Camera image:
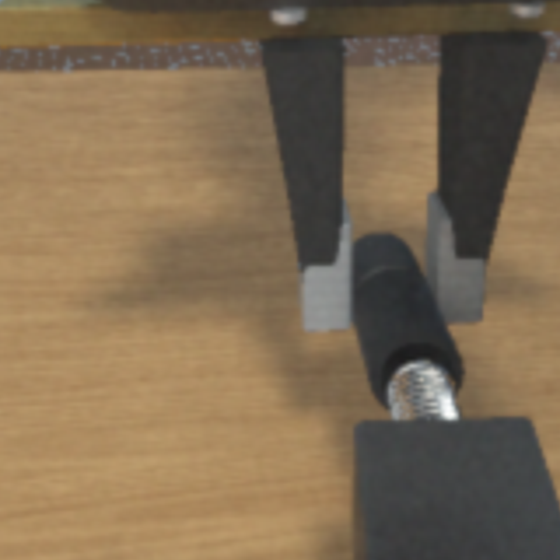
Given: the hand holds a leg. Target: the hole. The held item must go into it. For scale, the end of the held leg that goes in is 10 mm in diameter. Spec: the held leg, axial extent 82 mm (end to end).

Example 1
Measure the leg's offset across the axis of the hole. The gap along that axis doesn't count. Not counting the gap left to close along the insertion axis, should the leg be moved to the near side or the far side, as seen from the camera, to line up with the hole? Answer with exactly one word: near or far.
near
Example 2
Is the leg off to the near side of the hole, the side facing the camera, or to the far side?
far
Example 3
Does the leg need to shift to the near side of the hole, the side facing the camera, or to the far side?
near
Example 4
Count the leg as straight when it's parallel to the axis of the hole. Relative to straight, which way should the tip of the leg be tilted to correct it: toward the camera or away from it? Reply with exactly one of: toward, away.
away
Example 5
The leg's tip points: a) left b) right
b
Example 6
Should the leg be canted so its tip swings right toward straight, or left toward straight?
Left
